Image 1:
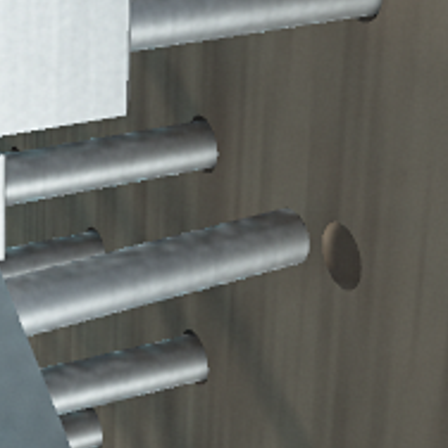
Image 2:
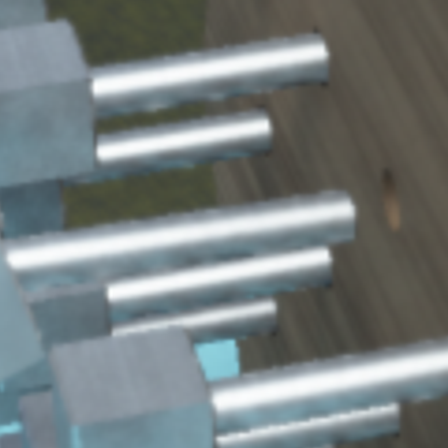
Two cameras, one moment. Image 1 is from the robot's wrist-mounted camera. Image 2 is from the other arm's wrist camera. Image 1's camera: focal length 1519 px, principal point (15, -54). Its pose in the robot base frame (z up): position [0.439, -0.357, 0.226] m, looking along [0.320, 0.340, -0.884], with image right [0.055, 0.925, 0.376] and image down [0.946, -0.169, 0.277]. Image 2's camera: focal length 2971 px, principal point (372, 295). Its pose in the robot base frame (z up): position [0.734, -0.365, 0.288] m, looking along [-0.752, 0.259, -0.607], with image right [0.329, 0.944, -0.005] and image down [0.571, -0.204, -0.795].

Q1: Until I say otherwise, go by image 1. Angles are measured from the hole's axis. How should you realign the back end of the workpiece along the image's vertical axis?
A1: Tilt it up
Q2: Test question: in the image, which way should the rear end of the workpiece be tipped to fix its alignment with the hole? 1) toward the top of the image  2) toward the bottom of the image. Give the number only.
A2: 1
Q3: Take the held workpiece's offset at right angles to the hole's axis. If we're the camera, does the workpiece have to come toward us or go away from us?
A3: toward us
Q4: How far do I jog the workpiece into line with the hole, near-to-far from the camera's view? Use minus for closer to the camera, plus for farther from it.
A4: -1.1 mm
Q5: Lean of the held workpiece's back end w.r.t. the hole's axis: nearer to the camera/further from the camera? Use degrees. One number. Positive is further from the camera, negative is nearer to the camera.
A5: -1
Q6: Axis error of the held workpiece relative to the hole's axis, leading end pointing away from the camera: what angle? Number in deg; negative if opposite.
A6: 1
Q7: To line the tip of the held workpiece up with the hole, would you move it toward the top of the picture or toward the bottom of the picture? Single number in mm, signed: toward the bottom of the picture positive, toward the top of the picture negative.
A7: 2.8
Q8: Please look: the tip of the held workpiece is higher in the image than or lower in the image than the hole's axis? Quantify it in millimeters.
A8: higher, 2.8 mm
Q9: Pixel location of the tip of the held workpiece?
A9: (295, 234)
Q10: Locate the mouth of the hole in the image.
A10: (341, 256)
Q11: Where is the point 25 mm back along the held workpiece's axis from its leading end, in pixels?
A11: (50, 298)
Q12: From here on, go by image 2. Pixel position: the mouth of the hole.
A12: (390, 199)
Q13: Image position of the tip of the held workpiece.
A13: (350, 215)
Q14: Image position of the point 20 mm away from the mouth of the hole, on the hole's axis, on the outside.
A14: (189, 233)
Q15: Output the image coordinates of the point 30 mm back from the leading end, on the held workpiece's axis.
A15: (48, 260)
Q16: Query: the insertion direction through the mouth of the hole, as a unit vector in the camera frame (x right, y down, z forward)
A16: [0.96, -0.17, 0.21]
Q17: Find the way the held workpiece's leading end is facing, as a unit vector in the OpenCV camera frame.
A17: [0.95, -0.15, 0.26]
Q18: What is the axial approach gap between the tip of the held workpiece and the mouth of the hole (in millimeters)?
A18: 3.5 mm
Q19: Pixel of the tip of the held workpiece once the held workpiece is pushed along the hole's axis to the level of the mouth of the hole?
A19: (385, 209)
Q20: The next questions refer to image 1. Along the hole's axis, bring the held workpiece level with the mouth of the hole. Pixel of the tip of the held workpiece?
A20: (328, 227)
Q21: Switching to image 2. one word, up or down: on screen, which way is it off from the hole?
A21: down
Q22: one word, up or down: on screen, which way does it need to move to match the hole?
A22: up
